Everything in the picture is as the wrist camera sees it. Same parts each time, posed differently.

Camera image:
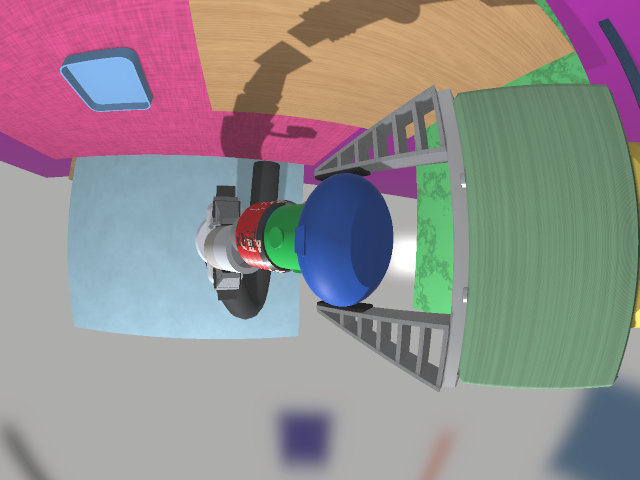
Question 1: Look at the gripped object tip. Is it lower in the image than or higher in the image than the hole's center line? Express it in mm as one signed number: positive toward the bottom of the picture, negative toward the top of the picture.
-9.5

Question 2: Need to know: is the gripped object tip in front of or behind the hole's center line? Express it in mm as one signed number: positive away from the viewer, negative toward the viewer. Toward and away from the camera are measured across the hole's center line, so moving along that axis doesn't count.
-8.0
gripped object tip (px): (246, 234)
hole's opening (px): (247, 248)

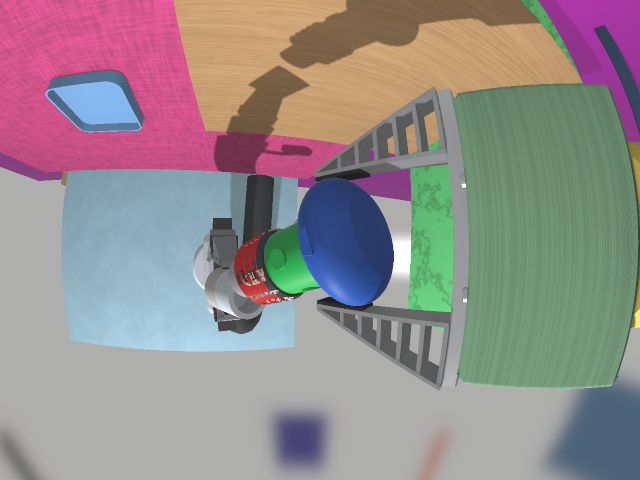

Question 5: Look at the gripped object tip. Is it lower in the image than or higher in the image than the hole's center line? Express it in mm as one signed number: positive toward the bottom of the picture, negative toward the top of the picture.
-10.5

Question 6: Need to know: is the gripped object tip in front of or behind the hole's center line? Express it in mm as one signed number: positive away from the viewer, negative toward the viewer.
-15.6
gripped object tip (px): (244, 277)
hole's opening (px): (249, 295)

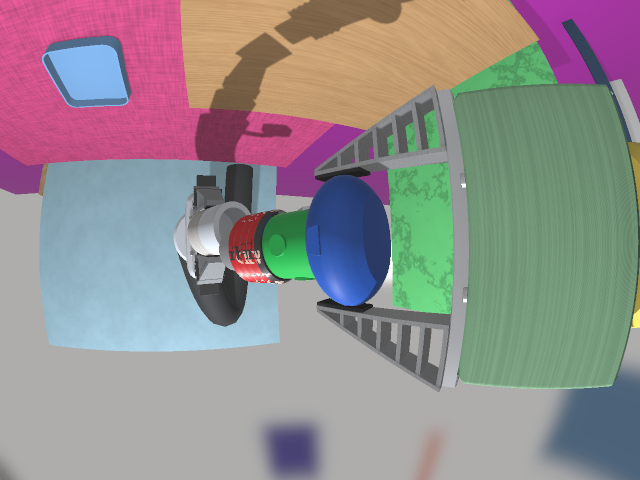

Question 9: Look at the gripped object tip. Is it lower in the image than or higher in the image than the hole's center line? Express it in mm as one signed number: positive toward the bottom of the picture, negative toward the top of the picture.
14.3

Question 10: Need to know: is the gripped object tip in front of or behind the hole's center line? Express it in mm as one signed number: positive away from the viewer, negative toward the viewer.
-8.6
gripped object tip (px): (234, 250)
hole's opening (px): (235, 227)

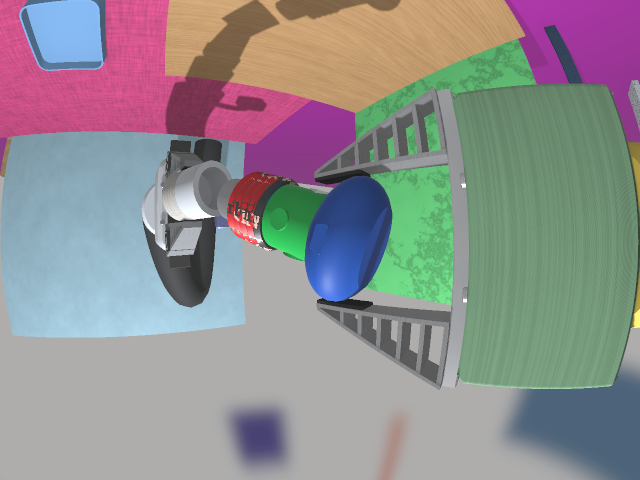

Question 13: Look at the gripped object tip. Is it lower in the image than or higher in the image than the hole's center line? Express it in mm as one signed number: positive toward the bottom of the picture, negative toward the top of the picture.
8.5

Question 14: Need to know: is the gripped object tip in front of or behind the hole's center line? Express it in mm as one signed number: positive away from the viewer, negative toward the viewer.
3.3
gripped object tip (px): (232, 198)
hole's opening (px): (215, 188)

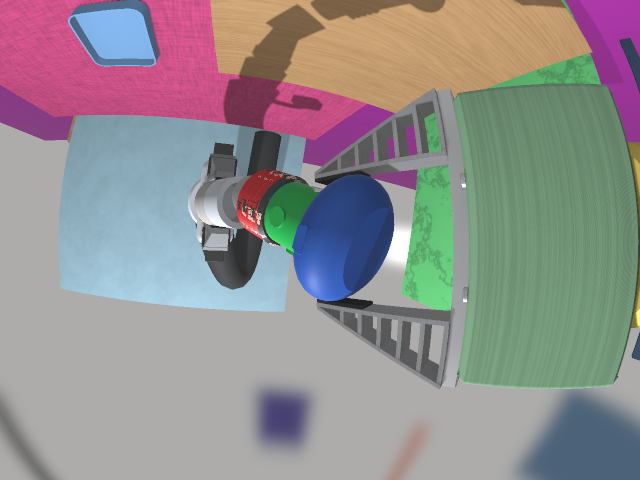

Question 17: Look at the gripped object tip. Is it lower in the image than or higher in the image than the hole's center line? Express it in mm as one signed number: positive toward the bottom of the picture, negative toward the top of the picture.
-5.1
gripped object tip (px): (248, 194)
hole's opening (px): (239, 202)

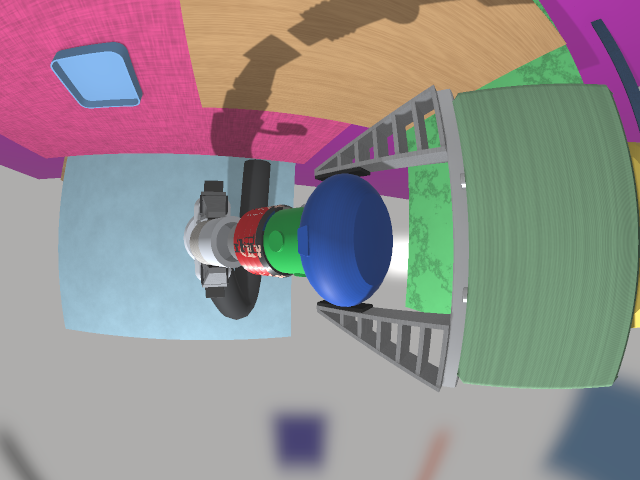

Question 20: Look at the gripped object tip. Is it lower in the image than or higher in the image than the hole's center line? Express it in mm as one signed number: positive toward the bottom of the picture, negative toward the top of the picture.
0.0

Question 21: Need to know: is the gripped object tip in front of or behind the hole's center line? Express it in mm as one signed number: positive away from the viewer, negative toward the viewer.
0.0
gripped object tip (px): (243, 241)
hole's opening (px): (233, 241)

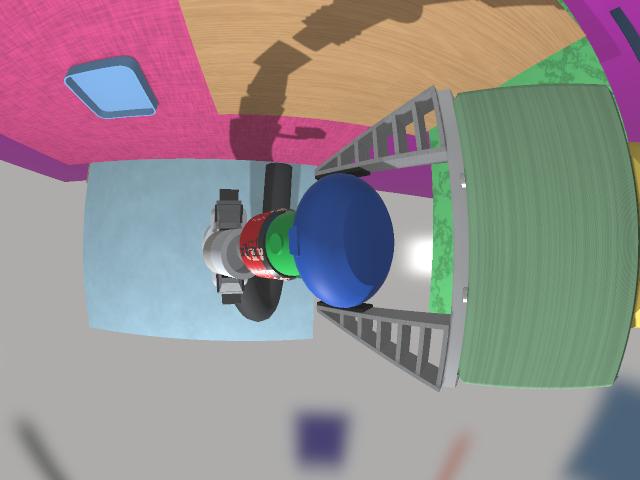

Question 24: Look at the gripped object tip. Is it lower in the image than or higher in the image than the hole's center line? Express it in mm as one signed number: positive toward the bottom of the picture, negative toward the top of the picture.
-5.1

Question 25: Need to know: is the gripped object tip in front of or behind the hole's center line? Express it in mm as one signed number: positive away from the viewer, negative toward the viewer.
0.9
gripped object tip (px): (252, 246)
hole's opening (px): (244, 253)

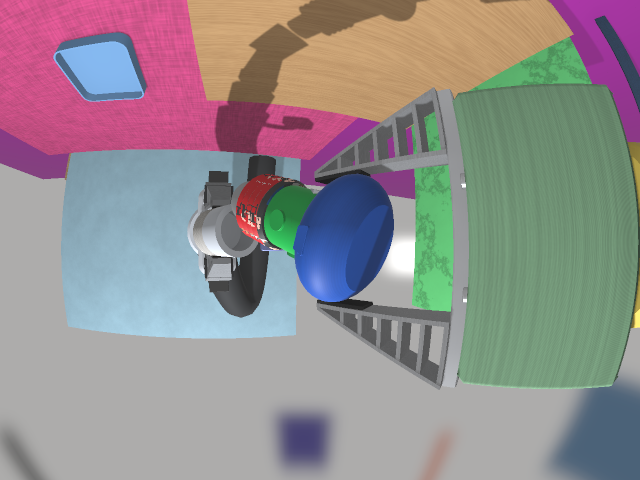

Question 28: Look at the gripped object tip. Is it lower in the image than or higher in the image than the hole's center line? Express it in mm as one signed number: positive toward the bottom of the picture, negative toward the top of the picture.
-17.8

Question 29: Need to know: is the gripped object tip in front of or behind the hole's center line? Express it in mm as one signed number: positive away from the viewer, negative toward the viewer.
5.9
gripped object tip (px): (247, 200)
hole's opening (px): (239, 230)
